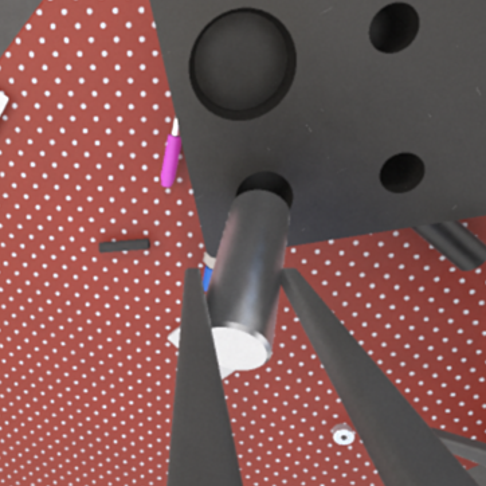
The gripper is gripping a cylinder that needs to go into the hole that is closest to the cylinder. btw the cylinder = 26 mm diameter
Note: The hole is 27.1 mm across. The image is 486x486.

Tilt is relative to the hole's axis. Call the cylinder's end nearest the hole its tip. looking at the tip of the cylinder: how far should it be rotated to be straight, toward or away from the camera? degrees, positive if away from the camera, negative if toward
+16.9°

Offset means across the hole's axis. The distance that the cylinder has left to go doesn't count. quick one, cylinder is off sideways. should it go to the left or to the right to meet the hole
to the right

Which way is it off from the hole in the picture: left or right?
Left
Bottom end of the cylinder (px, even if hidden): [259, 212]
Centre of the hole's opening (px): [264, 198]
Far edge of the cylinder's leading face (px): [265, 231]
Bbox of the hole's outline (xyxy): [235, 171, 293, 224]
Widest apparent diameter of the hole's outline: 58 px
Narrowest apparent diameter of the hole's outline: 53 px
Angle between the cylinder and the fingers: 26.3°
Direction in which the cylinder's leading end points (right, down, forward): [0.29, -0.66, 0.69]
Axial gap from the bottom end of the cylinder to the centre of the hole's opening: 18.7 mm
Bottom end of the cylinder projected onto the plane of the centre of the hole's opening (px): [257, 198]
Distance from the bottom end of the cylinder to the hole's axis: 3.0 mm
